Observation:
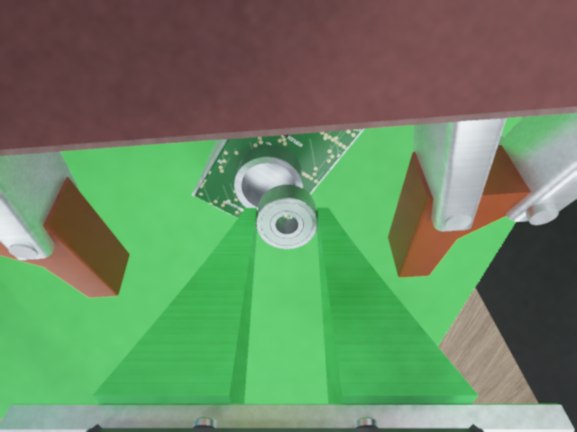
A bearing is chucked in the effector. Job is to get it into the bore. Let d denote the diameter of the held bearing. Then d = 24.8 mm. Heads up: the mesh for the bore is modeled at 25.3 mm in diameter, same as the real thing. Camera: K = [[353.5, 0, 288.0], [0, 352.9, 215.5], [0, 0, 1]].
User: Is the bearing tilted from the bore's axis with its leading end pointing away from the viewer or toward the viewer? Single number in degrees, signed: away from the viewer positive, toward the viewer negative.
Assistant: 3
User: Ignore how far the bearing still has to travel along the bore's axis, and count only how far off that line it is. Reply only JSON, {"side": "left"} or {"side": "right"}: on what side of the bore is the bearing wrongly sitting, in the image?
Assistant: {"side": "right"}
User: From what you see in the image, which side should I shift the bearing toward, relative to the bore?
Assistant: The left
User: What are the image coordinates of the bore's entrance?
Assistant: [268, 187]
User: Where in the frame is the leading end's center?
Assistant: [287, 209]
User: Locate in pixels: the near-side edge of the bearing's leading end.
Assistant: [289, 184]
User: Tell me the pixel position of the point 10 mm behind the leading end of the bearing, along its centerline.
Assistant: [286, 223]
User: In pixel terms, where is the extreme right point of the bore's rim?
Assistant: [295, 190]
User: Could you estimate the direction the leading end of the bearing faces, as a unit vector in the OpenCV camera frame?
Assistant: [0.00, -0.55, 0.84]
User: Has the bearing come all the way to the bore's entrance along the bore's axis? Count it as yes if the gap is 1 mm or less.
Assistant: no
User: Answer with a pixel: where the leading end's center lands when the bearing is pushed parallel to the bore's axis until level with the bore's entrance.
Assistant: [287, 190]
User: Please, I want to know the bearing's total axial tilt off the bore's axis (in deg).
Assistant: 3
